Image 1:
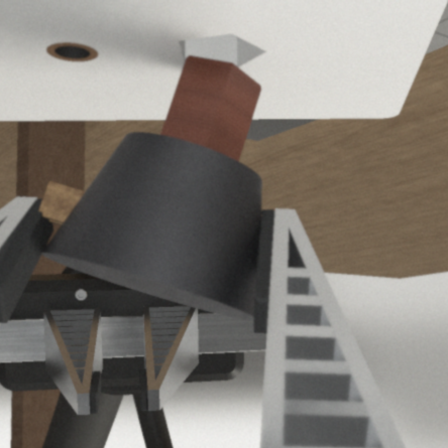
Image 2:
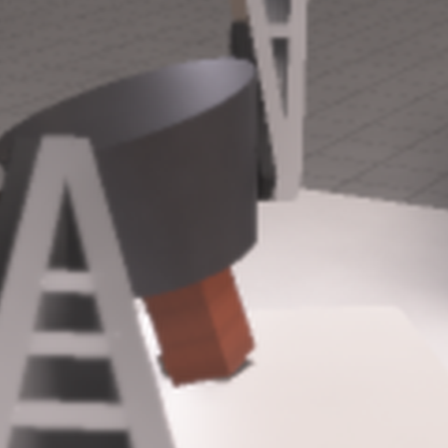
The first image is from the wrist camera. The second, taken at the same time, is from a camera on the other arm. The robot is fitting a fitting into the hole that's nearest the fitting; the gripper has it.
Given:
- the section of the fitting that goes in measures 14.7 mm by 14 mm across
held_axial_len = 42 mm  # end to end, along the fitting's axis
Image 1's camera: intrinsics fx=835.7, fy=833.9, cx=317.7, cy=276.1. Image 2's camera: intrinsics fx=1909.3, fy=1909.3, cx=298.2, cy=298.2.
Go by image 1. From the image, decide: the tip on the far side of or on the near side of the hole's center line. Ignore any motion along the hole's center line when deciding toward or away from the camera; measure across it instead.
far side

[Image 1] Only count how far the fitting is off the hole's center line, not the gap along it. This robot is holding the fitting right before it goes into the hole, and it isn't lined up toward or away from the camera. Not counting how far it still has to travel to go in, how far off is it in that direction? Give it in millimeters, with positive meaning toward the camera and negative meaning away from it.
-5 mm

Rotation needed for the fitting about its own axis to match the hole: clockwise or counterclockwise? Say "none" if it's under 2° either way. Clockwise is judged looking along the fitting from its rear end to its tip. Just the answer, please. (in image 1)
none

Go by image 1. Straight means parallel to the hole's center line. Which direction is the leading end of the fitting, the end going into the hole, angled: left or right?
right

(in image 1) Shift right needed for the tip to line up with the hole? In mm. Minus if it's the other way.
0
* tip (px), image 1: (222, 73)
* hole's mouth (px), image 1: (219, 51)
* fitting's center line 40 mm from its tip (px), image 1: (155, 280)
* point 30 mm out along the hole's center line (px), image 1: (220, 217)
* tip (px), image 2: (208, 365)
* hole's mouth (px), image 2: (202, 364)
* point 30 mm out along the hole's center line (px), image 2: (204, 175)
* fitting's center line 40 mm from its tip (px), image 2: (126, 118)
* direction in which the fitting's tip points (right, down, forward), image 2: [0.28, 0.89, 0.35]
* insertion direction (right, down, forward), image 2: [-0.02, 0.95, 0.32]
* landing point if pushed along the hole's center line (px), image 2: (208, 377)
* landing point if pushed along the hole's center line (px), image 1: (222, 63)

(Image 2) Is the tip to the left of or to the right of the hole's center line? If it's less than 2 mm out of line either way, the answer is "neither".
neither

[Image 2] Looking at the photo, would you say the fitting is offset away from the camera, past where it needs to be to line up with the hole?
No
